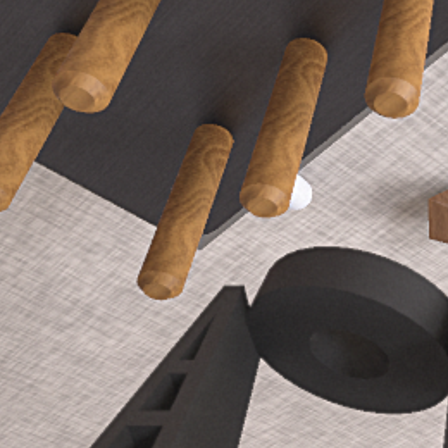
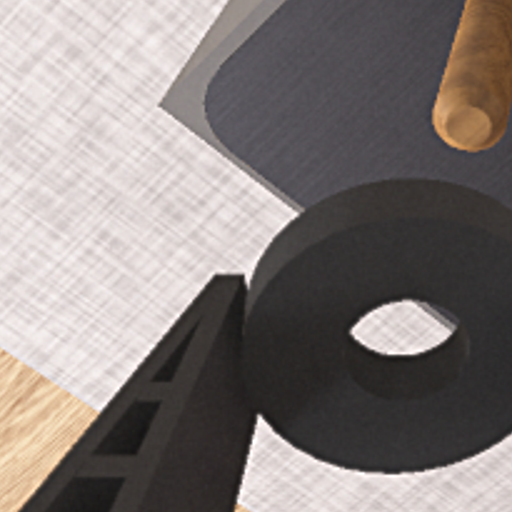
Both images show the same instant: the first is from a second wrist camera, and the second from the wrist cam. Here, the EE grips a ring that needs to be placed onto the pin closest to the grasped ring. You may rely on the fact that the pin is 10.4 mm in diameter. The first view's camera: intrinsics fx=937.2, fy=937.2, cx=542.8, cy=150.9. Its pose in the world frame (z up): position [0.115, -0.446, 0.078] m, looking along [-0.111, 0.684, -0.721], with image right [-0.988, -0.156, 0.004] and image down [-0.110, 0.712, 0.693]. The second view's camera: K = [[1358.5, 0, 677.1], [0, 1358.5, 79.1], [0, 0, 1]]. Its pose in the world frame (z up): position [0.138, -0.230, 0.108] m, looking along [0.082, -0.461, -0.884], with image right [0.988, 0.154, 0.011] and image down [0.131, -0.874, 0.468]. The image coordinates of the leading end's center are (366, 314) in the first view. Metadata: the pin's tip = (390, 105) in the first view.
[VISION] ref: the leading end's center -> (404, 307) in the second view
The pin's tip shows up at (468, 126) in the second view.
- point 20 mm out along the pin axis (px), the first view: (377, 181)
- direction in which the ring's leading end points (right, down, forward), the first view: [0.20, -0.68, 0.70]
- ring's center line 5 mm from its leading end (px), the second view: (406, 336)
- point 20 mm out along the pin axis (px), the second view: (448, 205)
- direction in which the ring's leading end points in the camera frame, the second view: [-0.21, -0.45, 0.87]
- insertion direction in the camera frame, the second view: [-0.01, -0.47, 0.88]
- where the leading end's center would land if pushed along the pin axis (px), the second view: (459, 103)
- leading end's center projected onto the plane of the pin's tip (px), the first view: (397, 119)
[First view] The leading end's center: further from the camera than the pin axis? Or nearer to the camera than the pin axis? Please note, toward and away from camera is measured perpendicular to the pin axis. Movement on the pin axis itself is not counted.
further
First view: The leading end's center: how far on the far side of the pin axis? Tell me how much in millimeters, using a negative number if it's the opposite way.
3
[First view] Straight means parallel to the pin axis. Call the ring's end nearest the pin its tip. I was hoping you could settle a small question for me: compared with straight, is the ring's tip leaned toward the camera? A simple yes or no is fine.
Yes
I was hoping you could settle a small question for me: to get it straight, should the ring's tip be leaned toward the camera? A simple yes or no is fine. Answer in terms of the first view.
No
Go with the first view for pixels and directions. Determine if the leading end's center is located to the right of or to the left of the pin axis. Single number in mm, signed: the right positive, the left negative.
2
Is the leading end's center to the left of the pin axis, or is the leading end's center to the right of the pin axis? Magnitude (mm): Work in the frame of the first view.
right, 2 mm
